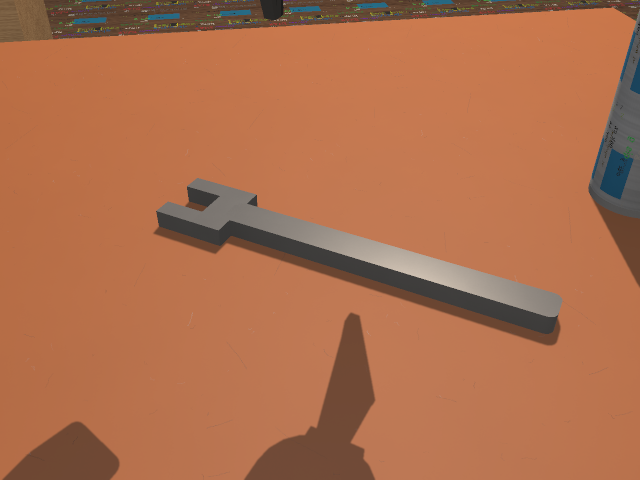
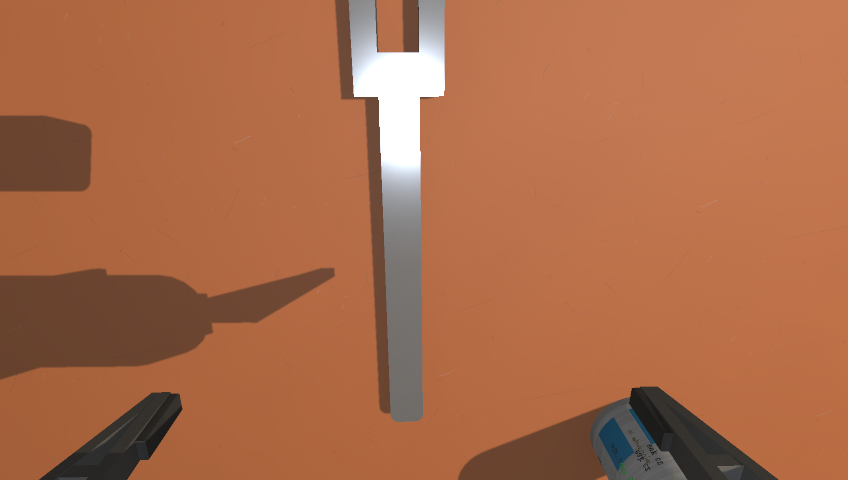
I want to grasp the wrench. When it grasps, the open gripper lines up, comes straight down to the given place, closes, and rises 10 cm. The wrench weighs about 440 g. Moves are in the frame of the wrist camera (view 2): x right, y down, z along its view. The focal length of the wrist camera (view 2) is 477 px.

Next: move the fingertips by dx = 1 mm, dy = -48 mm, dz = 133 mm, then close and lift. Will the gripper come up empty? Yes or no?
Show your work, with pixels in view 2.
Open fingertips: [315, 218] and [519, 217]
Their height above the table: 8 mm
Way in: clear.
The fingers overlap it by 3 mm from their tips.
Width at the pads: 18 mm
Once gripped, the pads press on it head-on.
Weight: about 440 g
Center of mass: [402, 216], 1 mm horizontally from the middle of where it's gripped
The pads can hold that.
Answer: No

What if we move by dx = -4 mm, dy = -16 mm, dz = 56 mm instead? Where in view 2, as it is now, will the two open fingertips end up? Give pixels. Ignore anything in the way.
[253, 300] and [551, 298]

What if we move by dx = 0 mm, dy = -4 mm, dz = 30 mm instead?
[233, 352] and [586, 349]

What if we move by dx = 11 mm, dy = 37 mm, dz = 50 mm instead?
[290, 460] and [600, 455]

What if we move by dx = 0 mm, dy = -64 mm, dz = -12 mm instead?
[151, 107] and [654, 110]
